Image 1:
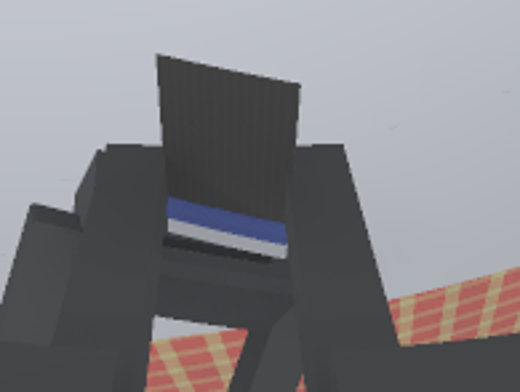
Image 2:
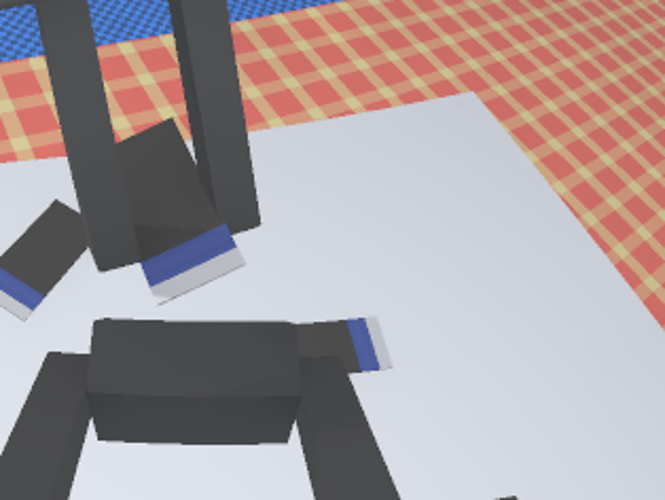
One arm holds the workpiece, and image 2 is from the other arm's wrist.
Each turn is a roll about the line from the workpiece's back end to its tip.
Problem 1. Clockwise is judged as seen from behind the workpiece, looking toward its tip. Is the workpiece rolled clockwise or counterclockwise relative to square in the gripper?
clockwise
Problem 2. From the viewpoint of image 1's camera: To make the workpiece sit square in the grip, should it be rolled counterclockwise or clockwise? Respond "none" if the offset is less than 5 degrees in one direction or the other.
counterclockwise
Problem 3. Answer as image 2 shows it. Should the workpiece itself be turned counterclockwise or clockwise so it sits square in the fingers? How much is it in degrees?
clockwise, 16.4 degrees
